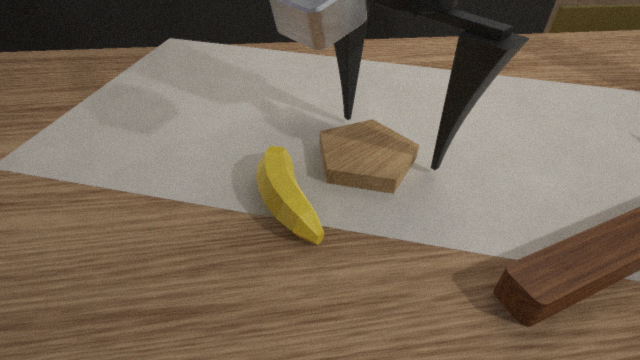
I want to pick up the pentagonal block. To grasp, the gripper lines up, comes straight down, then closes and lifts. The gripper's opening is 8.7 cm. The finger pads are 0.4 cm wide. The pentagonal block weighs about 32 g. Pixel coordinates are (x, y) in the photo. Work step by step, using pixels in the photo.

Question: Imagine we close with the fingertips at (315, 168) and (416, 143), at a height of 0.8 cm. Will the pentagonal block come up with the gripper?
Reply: Way in: clear.
The fingers overlap it by 0.5 cm from their tips.
Width at the pads: 7.3 cm
Once gripped, the pads press on it about 20° from head-on.
Weight: about 32 g
Center of mass: (366, 154), 0.4 cm horizontally from the middle of where it's gripped
The pads can hold that.
Answer: Yes
